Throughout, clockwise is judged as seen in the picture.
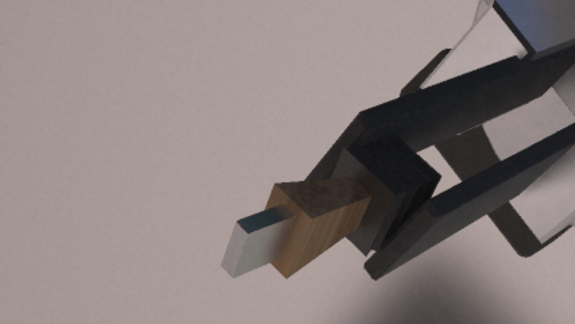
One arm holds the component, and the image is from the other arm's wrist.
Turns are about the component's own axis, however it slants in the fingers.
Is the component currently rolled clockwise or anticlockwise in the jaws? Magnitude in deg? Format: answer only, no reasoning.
15 deg anticlockwise
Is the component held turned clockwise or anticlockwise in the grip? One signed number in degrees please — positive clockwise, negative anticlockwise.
-15
